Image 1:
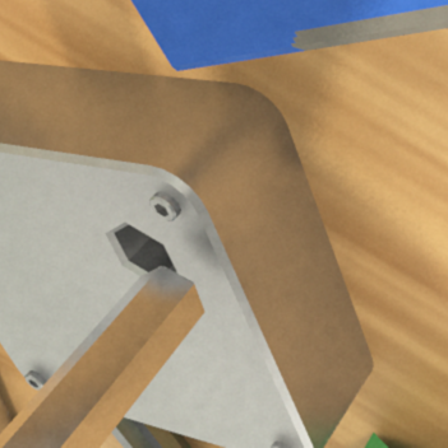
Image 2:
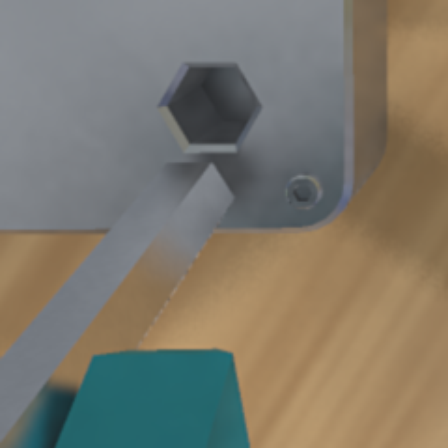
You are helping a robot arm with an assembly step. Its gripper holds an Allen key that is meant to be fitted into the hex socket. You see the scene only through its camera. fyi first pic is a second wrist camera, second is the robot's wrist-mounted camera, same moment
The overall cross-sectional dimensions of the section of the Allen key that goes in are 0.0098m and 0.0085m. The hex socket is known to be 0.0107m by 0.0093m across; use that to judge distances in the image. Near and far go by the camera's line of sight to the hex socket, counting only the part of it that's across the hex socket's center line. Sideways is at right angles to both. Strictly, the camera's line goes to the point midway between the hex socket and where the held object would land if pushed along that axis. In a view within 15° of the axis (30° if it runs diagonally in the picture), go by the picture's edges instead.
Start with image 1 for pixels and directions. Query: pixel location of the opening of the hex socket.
[142, 255]
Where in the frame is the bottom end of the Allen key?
[175, 291]
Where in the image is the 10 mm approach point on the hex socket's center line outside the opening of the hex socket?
[93, 306]
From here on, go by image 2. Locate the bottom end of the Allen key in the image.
[192, 195]
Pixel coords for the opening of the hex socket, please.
[209, 107]
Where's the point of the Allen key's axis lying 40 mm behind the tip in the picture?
[41, 398]
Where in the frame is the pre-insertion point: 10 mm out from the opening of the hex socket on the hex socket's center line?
[176, 129]
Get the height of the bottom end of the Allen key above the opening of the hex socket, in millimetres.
4.3 mm
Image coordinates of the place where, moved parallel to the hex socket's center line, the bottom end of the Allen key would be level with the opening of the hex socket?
[205, 184]
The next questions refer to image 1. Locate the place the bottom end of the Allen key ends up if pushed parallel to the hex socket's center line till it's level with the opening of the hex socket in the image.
[194, 268]
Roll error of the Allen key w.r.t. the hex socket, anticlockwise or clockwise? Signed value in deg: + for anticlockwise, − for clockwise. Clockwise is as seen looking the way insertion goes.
-1.4
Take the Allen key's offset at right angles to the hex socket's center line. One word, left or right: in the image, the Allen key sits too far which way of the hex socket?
right
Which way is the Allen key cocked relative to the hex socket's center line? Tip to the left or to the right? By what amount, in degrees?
Left, 1.2°
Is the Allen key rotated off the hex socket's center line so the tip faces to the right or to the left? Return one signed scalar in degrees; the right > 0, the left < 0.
-1.2
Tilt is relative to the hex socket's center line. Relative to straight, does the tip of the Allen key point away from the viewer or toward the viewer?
away
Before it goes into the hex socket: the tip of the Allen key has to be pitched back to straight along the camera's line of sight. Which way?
Toward the lens
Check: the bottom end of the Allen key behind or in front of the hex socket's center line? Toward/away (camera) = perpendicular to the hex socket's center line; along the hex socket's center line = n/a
In front
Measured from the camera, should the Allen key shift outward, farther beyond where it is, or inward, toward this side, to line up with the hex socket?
Outward
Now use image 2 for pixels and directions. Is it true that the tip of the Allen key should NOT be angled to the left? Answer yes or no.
yes
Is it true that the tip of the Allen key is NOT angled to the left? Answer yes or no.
no
